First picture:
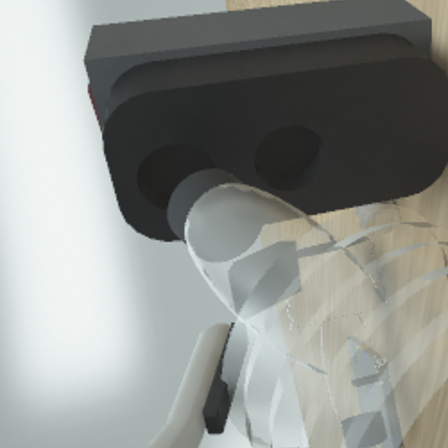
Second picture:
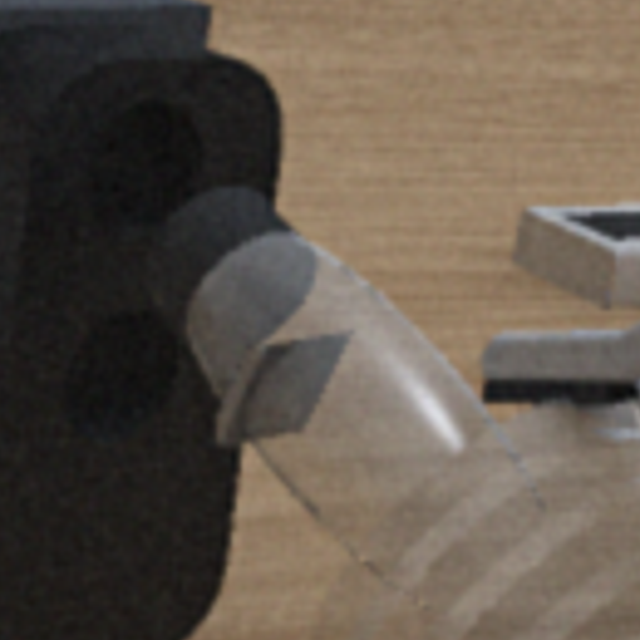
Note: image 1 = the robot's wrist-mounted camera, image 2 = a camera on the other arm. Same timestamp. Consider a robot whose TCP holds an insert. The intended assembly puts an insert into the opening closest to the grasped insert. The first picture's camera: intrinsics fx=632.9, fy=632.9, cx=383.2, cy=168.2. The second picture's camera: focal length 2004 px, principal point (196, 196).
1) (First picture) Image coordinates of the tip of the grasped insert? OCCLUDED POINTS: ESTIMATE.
(204, 204)
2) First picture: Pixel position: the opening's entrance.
(177, 178)
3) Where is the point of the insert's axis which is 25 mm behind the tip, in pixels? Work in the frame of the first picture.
(264, 256)
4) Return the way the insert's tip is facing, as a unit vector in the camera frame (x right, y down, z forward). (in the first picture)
[-0.64, -0.35, 0.69]
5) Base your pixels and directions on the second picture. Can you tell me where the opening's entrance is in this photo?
(145, 171)
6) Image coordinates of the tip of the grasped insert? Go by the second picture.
(204, 242)
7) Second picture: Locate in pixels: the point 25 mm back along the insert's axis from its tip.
(331, 384)
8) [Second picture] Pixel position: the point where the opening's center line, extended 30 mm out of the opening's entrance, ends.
(311, 242)
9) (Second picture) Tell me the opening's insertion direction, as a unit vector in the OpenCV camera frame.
[-0.61, -0.27, 0.74]
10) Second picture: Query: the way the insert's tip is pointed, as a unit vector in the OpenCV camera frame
[-0.54, -0.60, 0.59]
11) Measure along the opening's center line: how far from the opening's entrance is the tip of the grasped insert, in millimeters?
12.9 mm
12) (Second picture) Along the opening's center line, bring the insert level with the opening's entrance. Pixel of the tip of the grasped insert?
(138, 211)
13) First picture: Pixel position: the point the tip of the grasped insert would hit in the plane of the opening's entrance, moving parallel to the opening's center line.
(200, 176)
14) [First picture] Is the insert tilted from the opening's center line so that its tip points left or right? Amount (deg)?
left, 21°
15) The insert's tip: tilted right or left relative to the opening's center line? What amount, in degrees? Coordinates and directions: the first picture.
left, 21°
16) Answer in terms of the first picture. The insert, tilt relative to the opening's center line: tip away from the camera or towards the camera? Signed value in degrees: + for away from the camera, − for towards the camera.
3
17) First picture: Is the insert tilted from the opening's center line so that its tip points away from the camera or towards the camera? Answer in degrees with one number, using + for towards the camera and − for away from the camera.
-3
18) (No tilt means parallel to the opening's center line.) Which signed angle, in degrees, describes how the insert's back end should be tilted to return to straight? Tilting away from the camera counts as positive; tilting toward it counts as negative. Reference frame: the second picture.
-10°
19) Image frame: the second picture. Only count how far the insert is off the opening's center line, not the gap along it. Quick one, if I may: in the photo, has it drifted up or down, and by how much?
Down, 4.8 mm
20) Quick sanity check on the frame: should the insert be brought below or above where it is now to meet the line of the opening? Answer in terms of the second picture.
Above
